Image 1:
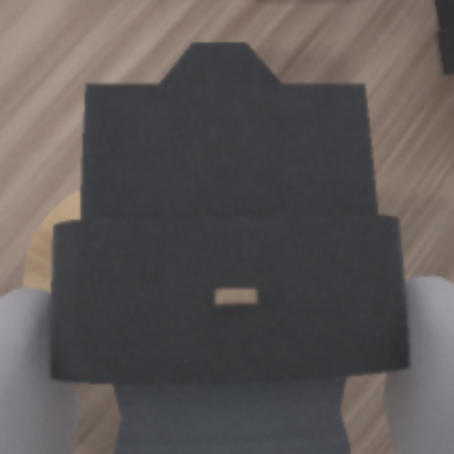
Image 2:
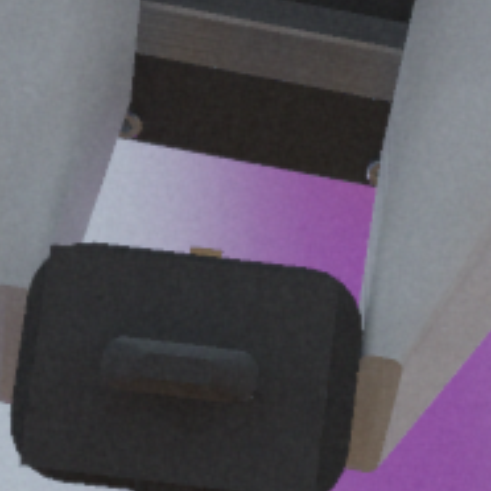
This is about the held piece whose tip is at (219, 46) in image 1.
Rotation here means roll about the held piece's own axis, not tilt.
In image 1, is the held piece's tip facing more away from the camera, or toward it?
away
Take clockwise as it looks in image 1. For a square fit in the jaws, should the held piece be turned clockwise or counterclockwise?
counterclockwise
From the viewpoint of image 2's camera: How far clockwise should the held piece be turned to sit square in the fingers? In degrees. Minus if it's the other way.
4
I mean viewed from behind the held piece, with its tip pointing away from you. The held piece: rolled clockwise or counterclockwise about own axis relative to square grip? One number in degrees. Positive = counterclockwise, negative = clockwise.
-4
